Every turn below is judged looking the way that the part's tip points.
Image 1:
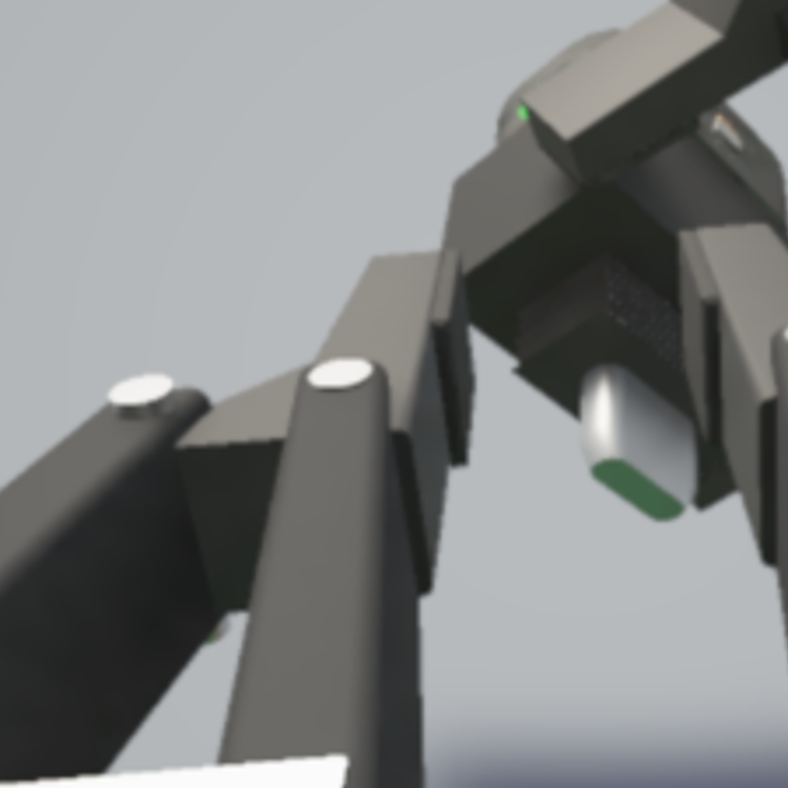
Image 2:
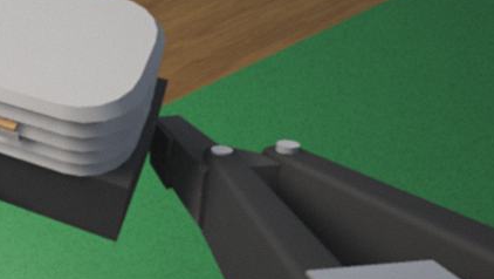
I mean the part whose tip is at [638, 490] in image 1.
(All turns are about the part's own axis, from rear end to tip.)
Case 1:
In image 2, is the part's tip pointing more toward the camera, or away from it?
Away
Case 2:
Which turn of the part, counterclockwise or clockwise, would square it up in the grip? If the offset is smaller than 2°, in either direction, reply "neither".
Counterclockwise
